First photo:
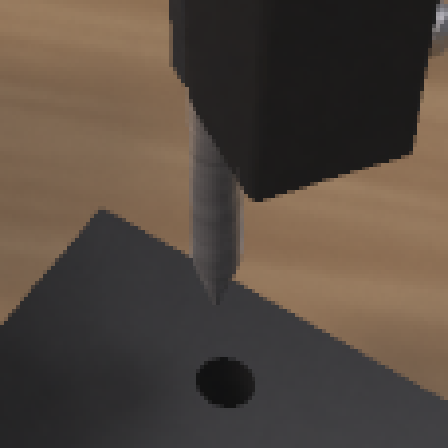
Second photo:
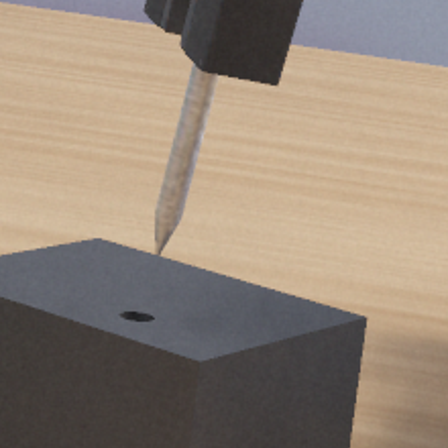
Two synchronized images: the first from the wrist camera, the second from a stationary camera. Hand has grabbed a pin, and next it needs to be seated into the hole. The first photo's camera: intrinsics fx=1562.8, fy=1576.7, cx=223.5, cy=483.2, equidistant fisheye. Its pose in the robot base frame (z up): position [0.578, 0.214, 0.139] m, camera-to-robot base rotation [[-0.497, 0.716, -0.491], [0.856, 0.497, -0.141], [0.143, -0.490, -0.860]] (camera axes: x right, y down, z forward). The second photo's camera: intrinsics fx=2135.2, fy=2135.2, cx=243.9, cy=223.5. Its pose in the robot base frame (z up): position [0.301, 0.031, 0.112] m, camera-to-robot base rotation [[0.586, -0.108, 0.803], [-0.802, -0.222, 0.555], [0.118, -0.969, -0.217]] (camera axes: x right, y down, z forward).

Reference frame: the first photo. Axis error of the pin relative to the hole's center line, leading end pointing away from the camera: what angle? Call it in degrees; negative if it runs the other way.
0
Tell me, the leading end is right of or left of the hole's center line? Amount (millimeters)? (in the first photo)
Left, 2.1 mm
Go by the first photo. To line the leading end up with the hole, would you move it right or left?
Right
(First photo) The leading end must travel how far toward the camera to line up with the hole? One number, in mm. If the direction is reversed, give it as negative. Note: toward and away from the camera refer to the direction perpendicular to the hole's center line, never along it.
0.6
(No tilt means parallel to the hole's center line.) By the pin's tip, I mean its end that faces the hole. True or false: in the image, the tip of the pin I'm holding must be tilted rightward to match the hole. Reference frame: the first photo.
False
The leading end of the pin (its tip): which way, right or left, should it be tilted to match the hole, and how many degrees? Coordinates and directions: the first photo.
Left, 8°
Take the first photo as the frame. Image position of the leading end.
x=217, y=302
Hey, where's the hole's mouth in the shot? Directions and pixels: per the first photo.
x=225, y=382
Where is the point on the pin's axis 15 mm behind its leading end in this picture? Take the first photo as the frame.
x=216, y=158
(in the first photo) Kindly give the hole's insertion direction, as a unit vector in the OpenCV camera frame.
[-0.14, 0.49, 0.86]
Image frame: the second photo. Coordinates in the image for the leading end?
x=157, y=254
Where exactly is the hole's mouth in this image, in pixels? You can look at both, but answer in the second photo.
x=136, y=316
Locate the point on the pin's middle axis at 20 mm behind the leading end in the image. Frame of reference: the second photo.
x=196, y=107
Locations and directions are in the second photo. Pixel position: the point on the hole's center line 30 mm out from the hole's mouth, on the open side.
x=162, y=88
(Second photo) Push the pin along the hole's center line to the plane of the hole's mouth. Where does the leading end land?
x=150, y=320
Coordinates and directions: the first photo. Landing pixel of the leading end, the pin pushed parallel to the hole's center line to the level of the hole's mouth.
x=201, y=369
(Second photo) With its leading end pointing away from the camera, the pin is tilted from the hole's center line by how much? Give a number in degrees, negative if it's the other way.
3
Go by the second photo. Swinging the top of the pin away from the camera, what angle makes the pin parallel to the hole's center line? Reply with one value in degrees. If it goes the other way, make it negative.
3
